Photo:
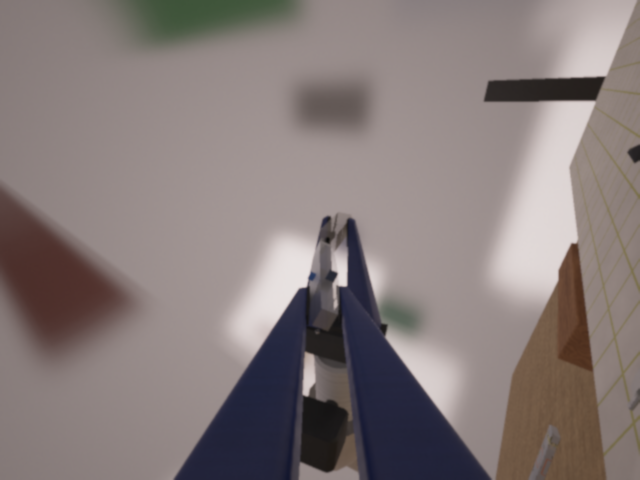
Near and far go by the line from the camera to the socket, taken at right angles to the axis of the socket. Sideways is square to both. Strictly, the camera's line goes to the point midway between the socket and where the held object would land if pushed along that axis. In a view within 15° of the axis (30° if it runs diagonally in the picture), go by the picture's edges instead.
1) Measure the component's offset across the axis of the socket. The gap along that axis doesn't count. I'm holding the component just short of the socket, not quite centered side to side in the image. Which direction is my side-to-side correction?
Rightward.

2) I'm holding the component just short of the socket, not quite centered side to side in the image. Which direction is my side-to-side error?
Leftward.

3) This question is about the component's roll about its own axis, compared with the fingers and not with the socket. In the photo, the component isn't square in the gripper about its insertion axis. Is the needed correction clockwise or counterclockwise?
Counterclockwise

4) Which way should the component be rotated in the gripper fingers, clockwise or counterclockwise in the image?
Counterclockwise

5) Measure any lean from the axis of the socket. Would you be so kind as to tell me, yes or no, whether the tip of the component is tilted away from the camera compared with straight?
Yes

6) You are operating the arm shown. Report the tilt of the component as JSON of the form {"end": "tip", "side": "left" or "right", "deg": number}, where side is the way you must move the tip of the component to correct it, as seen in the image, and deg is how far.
{"end": "tip", "side": "right", "deg": 16}
